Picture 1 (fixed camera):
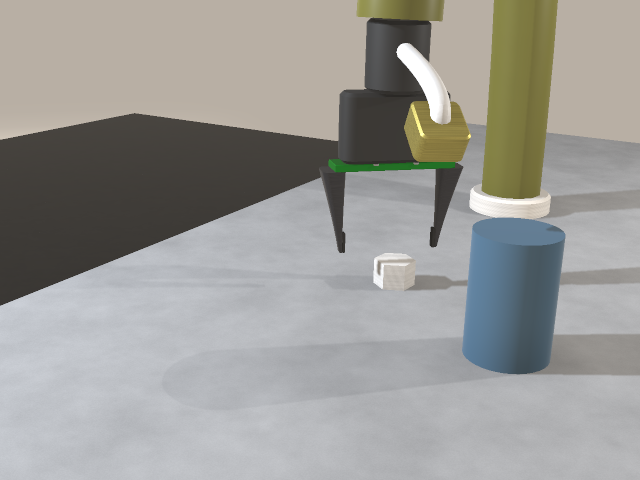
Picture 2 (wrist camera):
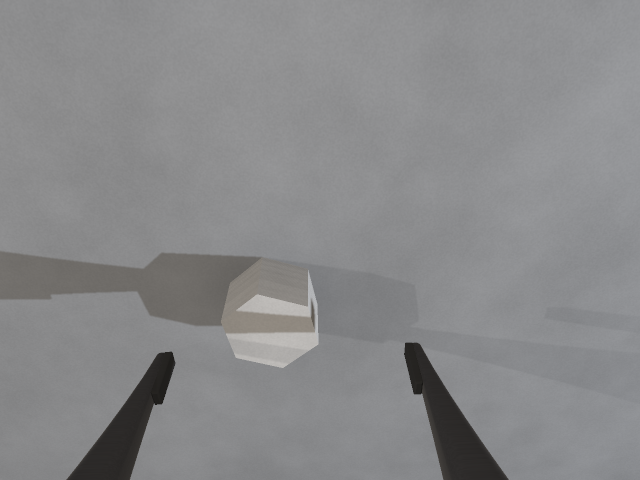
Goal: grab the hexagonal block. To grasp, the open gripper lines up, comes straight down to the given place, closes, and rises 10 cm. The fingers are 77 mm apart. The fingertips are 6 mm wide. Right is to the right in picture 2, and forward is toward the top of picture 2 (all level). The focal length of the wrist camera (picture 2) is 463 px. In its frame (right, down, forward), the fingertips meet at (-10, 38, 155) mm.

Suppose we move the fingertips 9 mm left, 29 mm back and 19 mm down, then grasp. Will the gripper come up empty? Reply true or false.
true

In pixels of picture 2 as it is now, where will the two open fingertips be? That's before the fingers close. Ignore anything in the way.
(175, 374) and (367, 367)

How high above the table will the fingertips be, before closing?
13 mm
